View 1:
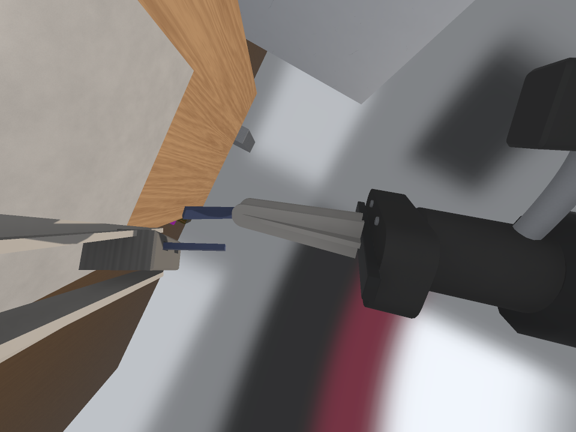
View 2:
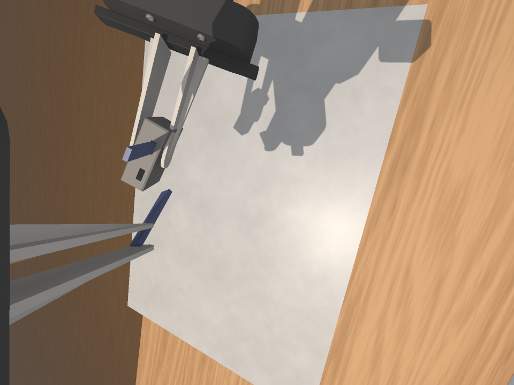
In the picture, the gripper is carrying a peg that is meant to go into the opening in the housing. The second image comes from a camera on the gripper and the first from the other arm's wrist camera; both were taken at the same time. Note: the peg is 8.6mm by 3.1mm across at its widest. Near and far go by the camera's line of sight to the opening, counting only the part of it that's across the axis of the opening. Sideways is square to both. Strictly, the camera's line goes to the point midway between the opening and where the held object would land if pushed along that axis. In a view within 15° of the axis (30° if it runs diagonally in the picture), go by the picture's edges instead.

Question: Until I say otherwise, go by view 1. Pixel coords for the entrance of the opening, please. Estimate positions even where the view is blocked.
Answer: (176, 249)

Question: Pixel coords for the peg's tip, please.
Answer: (183, 212)

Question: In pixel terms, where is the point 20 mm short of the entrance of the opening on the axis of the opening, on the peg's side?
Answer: (210, 250)

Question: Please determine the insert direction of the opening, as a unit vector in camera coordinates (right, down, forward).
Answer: [-0.98, -0.05, -0.18]

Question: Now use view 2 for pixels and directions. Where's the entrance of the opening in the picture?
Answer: (140, 174)

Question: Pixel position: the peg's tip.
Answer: (166, 191)

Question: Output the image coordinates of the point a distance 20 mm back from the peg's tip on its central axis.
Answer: (154, 212)

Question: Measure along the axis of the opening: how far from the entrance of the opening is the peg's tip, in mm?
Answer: 2.1 mm

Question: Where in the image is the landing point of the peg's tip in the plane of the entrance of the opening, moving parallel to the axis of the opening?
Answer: (168, 190)

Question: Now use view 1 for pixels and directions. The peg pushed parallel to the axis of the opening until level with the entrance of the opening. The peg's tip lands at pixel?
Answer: (180, 212)

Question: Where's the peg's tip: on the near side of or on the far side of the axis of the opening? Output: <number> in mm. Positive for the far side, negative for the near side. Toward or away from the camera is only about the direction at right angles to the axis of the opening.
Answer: 4.0

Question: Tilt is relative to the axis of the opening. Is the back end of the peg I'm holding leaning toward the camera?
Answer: No.

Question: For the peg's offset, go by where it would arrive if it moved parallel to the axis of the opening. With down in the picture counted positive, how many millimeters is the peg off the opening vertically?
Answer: -22.6 mm

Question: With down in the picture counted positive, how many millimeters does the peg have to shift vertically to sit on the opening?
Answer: 22.6 mm

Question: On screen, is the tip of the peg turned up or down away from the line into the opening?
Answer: down

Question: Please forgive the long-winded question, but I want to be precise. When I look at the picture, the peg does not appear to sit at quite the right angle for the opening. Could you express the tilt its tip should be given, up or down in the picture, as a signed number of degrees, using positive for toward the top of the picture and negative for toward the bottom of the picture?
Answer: +5°

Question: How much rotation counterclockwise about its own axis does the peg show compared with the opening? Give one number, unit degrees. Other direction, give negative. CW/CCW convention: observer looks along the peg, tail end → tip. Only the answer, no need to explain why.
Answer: -32

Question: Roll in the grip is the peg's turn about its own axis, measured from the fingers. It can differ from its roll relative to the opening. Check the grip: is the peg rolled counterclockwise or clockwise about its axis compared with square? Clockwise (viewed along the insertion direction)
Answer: counterclockwise

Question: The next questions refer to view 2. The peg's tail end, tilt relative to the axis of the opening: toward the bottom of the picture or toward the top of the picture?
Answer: down

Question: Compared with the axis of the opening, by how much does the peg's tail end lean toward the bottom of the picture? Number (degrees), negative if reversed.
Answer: 20
